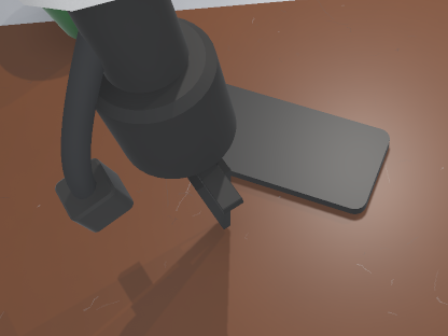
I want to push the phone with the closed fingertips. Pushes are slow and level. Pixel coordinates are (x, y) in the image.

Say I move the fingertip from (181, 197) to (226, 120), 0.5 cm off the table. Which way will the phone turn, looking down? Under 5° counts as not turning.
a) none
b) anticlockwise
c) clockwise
c
